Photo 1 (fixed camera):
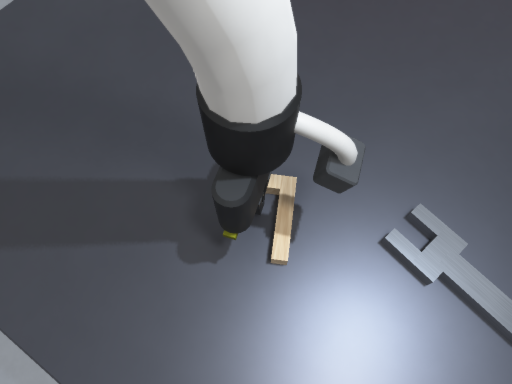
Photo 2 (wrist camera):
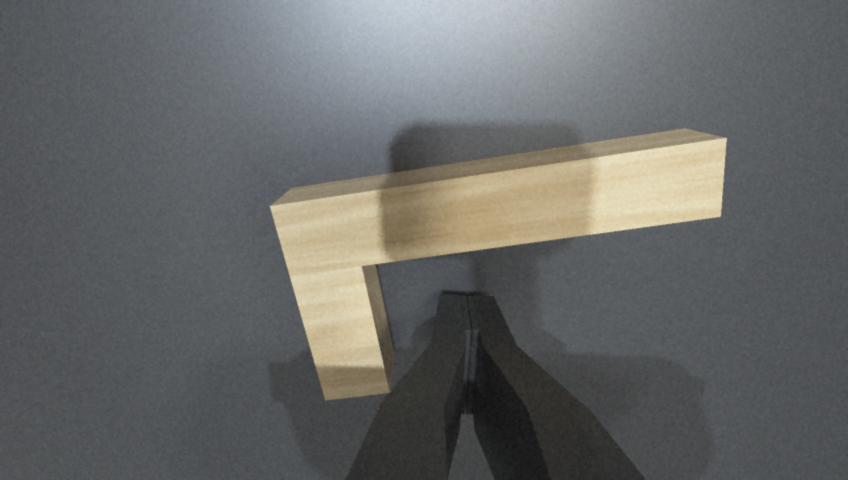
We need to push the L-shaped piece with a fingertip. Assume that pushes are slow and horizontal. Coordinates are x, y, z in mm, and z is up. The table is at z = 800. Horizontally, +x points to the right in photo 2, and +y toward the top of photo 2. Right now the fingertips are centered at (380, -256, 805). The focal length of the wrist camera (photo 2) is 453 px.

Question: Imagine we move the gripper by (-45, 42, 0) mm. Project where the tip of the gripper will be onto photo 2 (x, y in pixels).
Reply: (260, 165)

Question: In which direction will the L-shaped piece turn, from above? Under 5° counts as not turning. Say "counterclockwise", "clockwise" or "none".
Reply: clockwise
